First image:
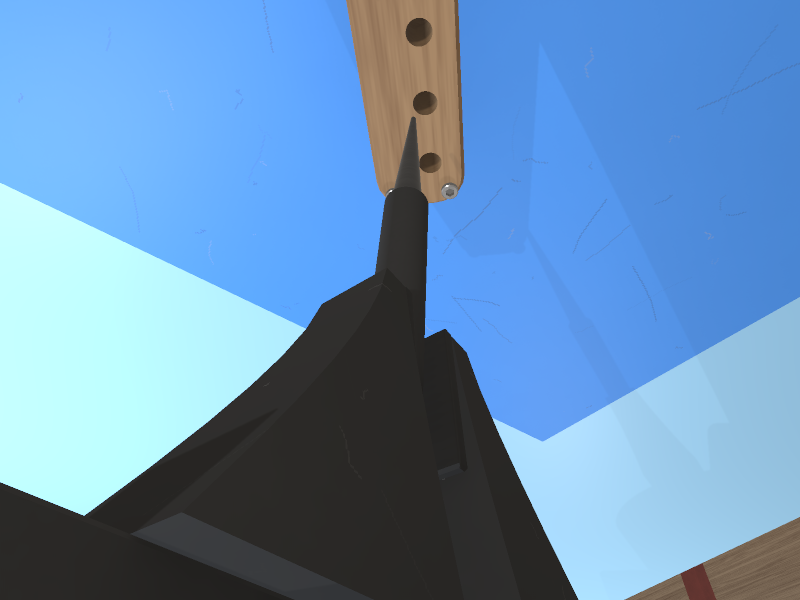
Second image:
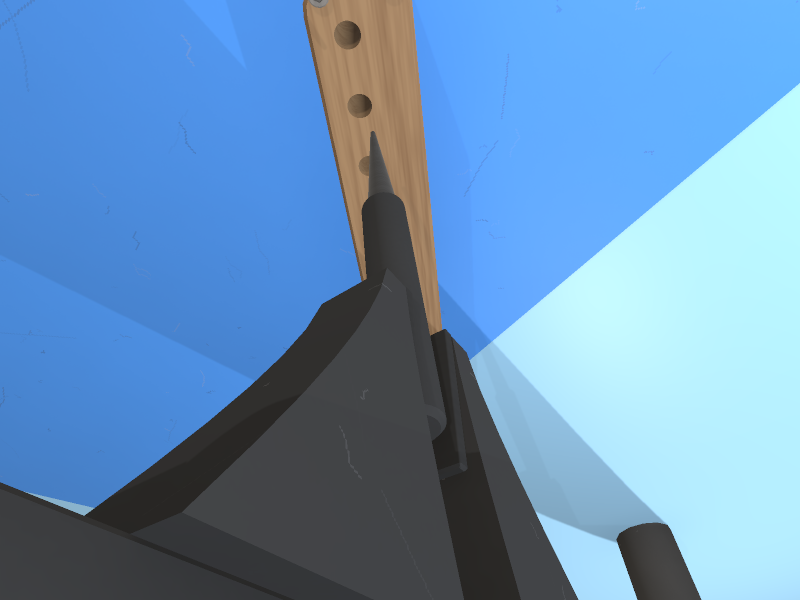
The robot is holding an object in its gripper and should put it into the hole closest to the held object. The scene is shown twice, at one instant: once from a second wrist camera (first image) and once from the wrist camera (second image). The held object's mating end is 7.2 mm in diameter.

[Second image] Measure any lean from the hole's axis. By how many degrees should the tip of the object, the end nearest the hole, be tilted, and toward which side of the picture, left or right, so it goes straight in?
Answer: 2° to the right
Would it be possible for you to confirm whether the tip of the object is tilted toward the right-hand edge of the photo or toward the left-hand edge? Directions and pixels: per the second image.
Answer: It is tilted toward the left-hand edge.
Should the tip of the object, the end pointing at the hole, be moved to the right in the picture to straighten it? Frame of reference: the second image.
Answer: Yes
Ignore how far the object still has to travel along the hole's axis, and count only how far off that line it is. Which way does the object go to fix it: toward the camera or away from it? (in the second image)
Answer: Toward the camera, 1.9 mm.
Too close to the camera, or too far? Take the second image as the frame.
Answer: Too far.
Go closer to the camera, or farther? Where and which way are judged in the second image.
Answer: Closer.
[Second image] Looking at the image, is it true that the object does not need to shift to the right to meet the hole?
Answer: Yes
